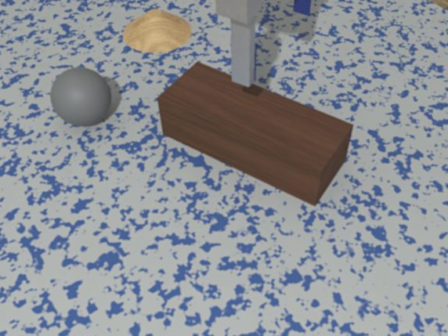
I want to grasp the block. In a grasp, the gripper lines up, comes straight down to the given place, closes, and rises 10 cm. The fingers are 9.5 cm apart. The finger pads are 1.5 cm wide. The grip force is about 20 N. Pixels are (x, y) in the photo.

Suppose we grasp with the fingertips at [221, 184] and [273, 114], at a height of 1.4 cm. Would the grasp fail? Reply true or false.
false
